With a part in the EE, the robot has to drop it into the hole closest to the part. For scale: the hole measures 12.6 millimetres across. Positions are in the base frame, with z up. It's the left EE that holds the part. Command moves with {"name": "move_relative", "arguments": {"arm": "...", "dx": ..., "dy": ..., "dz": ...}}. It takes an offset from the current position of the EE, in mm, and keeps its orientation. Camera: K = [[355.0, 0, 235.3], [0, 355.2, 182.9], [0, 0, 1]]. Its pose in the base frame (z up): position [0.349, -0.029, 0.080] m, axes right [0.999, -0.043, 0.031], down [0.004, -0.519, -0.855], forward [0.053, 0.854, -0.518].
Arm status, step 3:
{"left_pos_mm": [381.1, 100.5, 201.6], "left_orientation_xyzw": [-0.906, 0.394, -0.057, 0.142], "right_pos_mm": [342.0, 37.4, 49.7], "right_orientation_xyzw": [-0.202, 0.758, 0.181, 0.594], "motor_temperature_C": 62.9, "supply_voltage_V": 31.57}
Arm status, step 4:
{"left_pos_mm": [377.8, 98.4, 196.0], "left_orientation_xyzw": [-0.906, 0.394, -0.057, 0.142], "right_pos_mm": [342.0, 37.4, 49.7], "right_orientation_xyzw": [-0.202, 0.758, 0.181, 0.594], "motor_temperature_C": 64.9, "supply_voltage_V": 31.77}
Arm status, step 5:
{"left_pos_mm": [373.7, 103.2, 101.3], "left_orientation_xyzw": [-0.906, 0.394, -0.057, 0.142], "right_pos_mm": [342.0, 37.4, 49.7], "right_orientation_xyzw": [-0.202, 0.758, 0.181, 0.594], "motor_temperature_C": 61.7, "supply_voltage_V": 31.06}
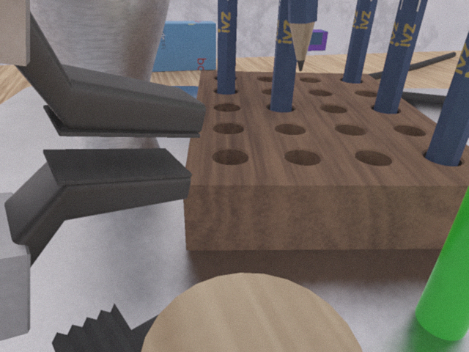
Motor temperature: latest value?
61.7 C

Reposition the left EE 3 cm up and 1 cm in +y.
{"name": "move_relative", "arguments": {"arm": "left", "dx": 0.0, "dy": 10.0, "dz": 30.0}}
